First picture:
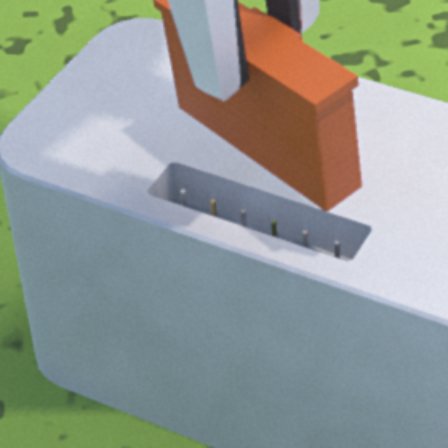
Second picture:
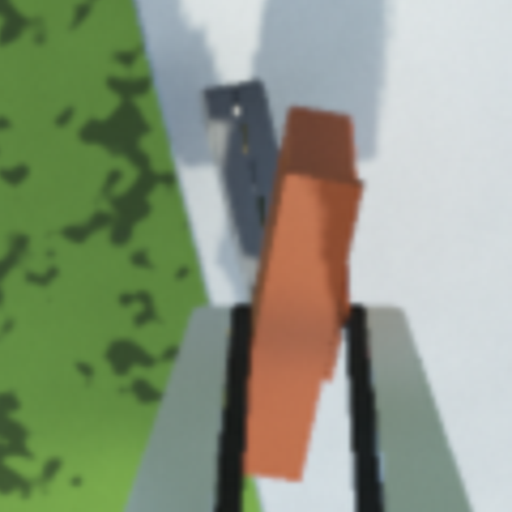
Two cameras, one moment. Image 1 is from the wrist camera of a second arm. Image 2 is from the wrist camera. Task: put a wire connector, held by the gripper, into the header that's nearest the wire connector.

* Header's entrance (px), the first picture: [257, 209]
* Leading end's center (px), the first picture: [267, 145]
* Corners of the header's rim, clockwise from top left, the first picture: [171, 160], [374, 226], [350, 263], [144, 193]
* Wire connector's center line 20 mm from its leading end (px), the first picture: [254, 54]
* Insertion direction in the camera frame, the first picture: [0.01, 0.81, 0.59]
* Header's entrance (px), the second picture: [258, 211]
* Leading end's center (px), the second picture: [294, 243]
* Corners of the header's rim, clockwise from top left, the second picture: [195, 90], [263, 77], [317, 324], [254, 336]
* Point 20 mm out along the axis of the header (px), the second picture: [262, 285]
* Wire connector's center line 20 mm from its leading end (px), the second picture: [294, 318]
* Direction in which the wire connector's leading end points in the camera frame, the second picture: [0.00, -0.35, 0.94]
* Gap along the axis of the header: 10.9 mm
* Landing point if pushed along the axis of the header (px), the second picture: [291, 204]
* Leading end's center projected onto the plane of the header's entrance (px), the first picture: [270, 192]
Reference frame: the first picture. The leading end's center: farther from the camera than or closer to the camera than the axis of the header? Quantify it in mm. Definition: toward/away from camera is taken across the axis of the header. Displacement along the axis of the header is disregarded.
Farther, 4.0 mm
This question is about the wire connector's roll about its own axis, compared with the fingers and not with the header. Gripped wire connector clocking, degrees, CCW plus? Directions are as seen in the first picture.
-10.1°
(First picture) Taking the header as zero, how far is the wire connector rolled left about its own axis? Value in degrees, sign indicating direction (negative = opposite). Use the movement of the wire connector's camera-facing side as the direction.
21.0
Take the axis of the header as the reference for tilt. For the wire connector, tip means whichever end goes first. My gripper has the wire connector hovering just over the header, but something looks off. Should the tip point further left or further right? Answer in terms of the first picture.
Further left.
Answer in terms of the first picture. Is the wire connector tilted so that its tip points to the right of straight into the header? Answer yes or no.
yes
